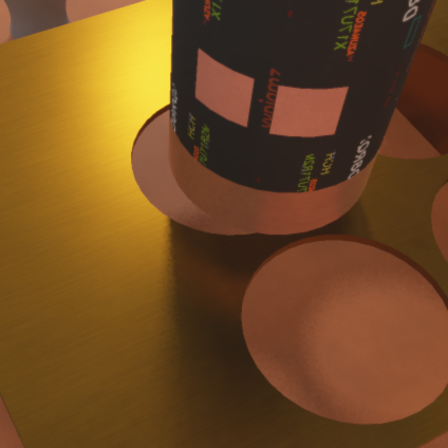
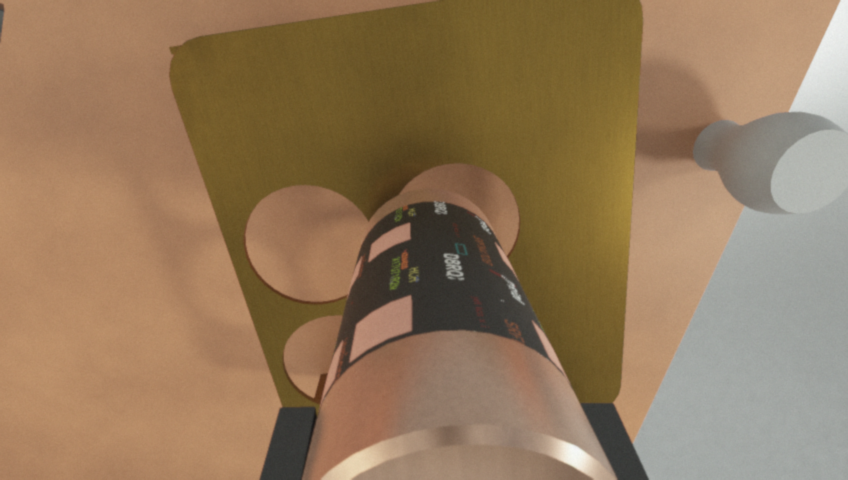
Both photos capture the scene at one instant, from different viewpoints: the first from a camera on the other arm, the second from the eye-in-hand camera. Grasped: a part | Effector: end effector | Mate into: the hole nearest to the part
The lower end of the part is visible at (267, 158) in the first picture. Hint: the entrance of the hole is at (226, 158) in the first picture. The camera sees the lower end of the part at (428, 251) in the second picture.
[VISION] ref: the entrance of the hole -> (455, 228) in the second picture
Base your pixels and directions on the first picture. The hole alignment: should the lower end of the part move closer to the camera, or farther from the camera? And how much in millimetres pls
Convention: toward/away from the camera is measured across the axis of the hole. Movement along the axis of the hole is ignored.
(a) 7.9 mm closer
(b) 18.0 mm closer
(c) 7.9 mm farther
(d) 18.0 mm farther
c
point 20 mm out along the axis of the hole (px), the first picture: (232, 113)
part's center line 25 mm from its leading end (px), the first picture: (279, 98)
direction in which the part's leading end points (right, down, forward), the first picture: [-0.05, 0.51, 0.86]
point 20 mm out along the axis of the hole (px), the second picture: (459, 244)
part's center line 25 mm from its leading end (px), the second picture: (431, 276)
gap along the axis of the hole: 10.9 mm
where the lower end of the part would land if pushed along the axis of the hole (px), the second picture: (427, 242)
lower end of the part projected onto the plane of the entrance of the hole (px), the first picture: (263, 182)
